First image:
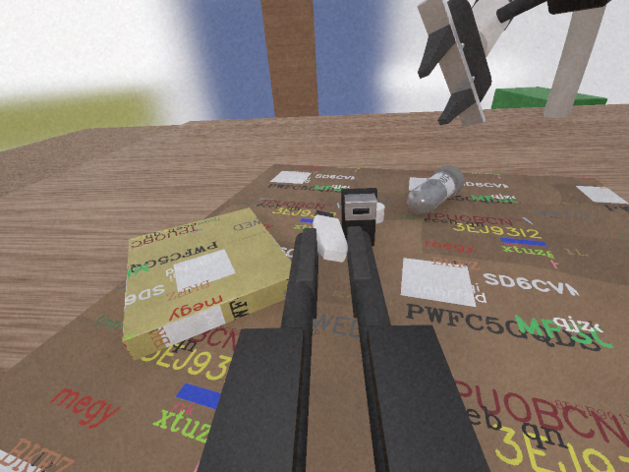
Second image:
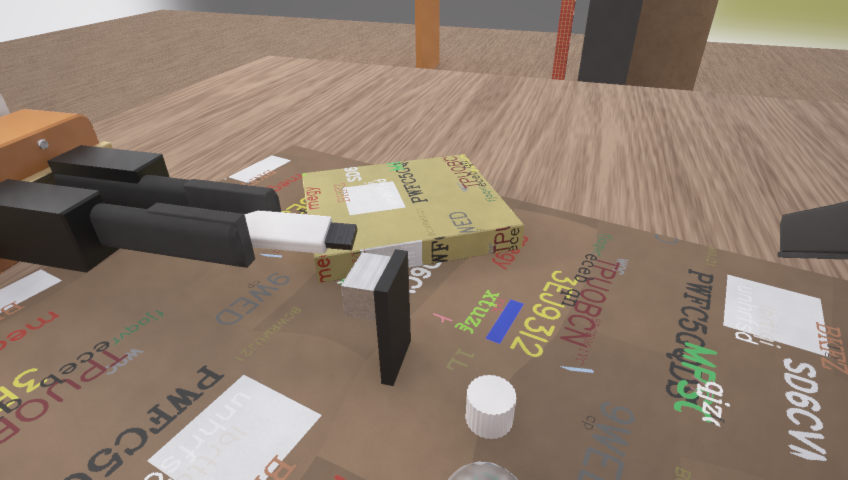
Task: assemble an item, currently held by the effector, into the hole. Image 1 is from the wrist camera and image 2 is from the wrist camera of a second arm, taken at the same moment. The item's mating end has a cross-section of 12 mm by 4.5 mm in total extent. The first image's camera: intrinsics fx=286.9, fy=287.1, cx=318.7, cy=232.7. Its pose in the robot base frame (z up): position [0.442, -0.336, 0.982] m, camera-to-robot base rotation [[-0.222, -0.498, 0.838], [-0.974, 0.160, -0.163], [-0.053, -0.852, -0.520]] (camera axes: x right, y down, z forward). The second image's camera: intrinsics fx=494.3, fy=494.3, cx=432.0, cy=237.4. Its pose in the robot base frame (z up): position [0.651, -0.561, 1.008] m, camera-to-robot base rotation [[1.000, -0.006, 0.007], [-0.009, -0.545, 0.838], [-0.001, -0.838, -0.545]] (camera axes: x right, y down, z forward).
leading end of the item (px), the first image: (323, 214)
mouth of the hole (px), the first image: (361, 211)
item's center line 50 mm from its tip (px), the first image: (334, 253)
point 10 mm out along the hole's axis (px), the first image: (362, 217)
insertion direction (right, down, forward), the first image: [0.02, -0.52, 0.85]
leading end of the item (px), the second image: (354, 237)
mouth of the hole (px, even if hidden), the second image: (353, 283)
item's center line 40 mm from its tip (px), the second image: (268, 230)
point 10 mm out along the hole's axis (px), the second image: (330, 279)
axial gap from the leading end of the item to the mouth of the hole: 10 mm
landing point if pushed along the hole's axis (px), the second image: (374, 240)
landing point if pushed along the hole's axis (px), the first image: (323, 208)
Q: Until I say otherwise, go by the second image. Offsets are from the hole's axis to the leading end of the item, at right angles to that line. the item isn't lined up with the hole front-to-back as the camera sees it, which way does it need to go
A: forward, toward the camera
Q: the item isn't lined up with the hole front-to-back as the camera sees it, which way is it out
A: back, away from the camera
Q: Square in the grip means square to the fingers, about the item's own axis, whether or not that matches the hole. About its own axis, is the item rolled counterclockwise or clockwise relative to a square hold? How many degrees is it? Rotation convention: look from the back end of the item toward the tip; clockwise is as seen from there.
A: clockwise, 18 degrees
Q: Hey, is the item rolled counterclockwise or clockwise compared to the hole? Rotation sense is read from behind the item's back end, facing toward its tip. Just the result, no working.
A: clockwise
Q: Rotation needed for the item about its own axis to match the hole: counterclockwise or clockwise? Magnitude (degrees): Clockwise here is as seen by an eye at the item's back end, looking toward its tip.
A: counterclockwise, 18 degrees
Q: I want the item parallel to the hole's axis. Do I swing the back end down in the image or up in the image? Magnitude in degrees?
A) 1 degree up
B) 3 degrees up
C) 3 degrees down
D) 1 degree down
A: B
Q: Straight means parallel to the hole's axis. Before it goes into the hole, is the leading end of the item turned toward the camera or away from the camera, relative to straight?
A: away
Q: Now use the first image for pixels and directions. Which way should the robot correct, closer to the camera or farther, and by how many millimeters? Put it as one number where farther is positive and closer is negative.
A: +6 mm
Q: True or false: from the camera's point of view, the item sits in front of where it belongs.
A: True
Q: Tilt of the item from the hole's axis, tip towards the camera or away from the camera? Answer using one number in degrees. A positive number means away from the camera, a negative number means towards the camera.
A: +1
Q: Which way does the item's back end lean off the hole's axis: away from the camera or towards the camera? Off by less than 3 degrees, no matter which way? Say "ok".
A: ok
